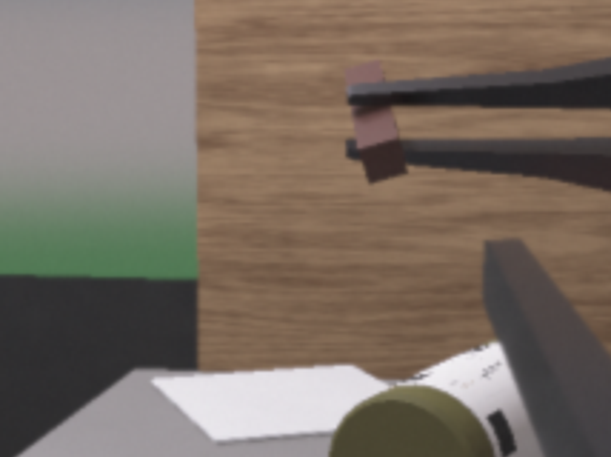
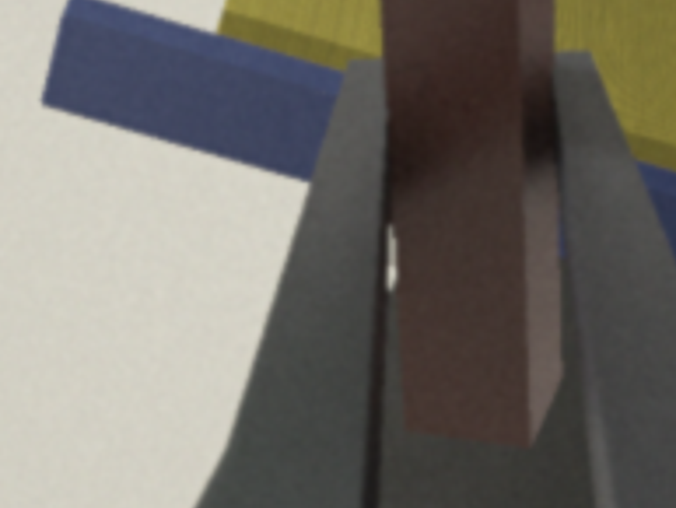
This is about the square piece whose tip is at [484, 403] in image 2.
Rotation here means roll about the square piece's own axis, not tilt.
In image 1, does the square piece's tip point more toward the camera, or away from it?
Toward
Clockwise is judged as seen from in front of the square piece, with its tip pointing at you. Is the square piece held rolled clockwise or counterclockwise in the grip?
Counterclockwise
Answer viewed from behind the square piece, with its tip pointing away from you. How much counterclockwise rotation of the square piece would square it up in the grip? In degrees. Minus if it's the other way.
17
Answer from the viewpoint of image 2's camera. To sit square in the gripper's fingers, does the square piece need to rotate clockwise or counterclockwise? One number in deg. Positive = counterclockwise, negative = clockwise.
17
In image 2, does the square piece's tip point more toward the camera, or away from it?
Away
